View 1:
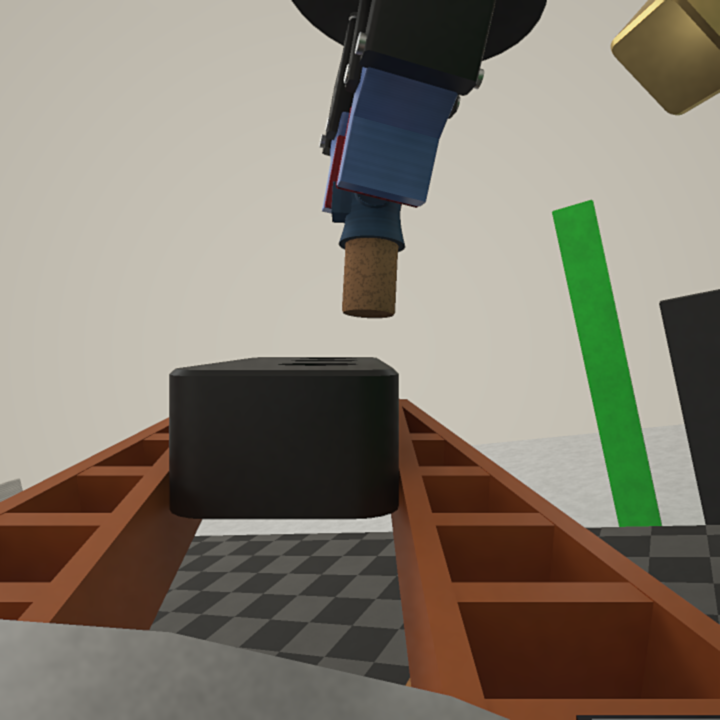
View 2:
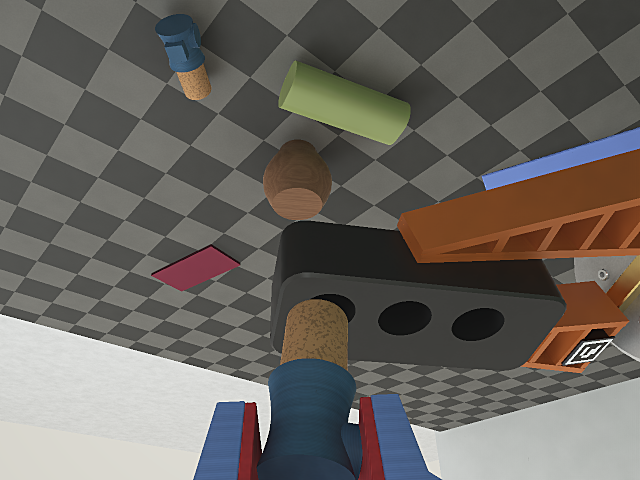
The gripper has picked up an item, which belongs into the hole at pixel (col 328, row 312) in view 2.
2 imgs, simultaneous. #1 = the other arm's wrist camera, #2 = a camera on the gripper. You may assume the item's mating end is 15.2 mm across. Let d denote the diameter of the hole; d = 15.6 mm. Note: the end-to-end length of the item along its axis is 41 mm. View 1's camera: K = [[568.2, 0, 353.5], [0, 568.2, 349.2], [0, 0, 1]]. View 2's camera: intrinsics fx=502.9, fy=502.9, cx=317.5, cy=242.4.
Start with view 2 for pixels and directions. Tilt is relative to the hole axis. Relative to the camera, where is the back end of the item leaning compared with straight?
Toward the camera
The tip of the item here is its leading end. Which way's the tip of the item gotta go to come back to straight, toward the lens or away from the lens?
Toward
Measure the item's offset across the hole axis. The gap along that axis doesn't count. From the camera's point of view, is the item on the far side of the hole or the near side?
The near side
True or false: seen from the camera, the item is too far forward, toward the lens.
True
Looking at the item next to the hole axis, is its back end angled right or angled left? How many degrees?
6 degrees left
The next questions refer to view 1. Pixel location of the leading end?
(368, 314)
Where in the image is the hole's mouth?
(328, 358)
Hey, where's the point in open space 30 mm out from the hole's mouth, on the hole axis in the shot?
(328, 247)
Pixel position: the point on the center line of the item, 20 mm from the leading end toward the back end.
(371, 245)
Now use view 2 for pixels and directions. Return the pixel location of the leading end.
(317, 320)
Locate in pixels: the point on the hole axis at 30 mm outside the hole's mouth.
(336, 409)
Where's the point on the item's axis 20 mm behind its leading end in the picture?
(312, 387)
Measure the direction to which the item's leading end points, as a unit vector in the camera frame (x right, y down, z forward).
[0.06, -0.61, 0.79]
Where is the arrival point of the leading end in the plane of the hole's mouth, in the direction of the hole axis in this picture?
(315, 283)
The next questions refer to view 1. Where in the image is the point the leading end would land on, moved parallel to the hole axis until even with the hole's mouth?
(368, 357)
